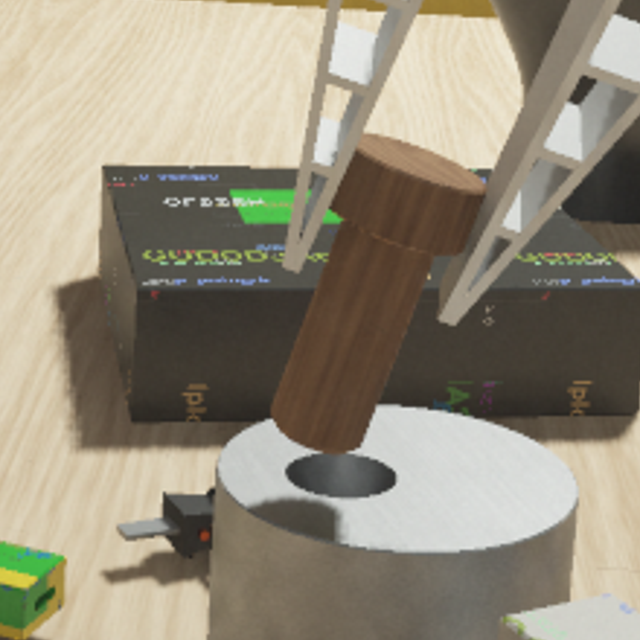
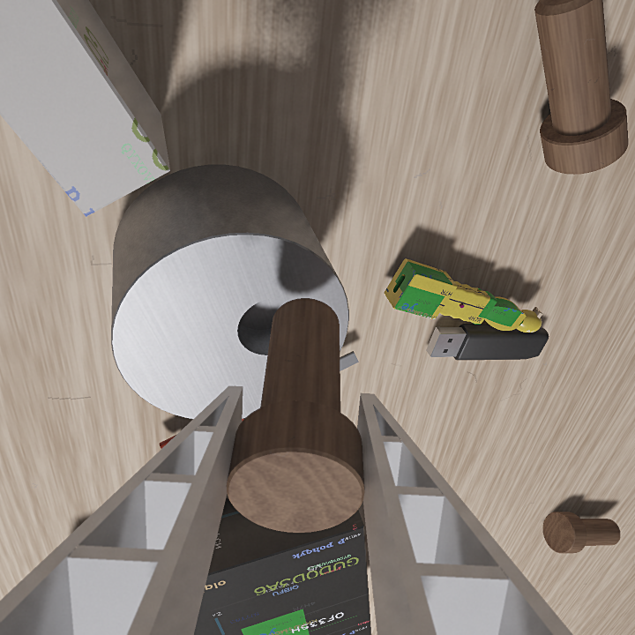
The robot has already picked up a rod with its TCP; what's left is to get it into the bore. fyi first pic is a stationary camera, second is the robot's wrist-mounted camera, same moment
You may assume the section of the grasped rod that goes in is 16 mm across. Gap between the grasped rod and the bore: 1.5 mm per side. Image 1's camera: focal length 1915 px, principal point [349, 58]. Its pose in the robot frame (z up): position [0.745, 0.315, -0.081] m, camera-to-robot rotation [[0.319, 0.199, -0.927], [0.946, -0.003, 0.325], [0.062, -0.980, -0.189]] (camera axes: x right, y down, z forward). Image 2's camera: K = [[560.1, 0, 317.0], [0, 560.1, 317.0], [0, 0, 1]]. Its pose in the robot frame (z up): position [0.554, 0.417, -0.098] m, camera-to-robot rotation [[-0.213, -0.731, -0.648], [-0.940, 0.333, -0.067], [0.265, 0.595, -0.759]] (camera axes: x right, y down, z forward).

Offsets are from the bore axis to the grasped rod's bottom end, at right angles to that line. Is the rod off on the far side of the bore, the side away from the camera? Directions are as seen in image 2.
No

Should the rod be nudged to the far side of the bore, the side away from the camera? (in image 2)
Yes

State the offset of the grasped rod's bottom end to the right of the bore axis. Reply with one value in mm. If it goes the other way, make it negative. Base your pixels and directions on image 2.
8

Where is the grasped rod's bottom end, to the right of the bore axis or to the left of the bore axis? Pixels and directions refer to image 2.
right

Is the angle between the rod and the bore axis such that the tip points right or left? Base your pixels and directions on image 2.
right

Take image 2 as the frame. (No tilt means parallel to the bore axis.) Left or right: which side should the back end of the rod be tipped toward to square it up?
Right

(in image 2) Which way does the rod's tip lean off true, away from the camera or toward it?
Away

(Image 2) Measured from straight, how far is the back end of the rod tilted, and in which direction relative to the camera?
5°, toward the camera
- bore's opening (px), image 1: [341, 474]
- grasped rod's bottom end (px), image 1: [312, 435]
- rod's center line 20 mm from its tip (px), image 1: [355, 324]
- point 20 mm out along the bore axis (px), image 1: [348, 362]
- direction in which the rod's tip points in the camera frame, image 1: [-0.34, 0.92, 0.16]
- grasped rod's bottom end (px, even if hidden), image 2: [306, 321]
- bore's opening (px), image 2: [273, 327]
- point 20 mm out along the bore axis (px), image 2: [291, 379]
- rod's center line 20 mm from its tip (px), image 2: [302, 378]
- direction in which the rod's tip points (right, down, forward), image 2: [0.02, -0.60, 0.80]
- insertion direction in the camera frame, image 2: [-0.27, -0.59, 0.76]
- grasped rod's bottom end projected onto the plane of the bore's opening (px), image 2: [295, 296]
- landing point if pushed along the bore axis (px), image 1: [309, 496]
